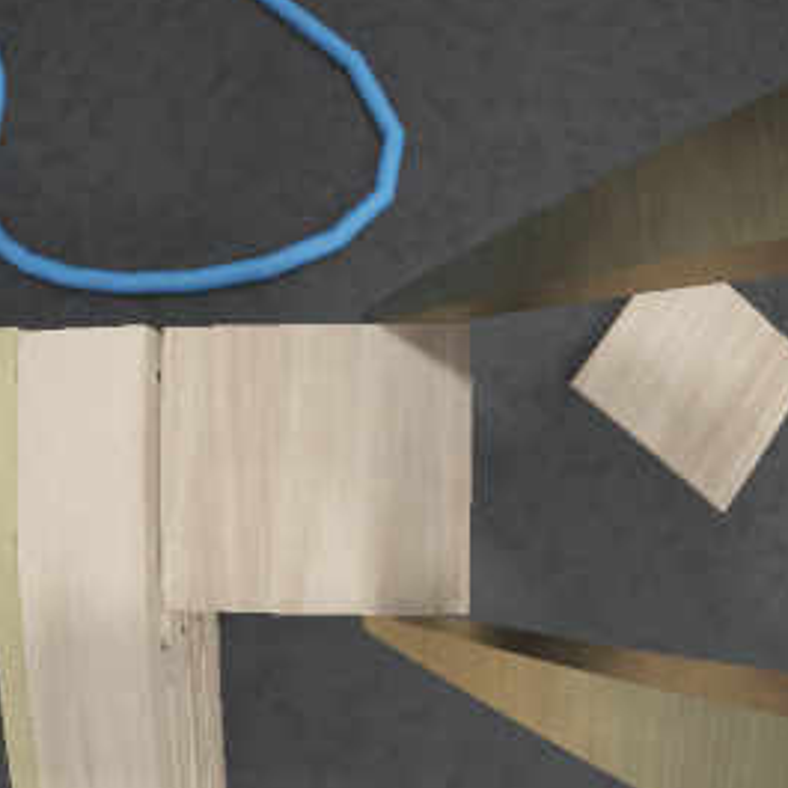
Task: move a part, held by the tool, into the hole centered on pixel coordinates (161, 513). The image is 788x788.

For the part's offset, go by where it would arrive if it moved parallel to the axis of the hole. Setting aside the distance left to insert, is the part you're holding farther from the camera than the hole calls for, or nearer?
Nearer
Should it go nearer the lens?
No
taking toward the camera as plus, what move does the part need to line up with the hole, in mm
-4.4 mm
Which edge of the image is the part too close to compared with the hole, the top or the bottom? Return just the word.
top
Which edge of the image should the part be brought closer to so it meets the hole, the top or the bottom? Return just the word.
bottom
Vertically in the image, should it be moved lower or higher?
Lower
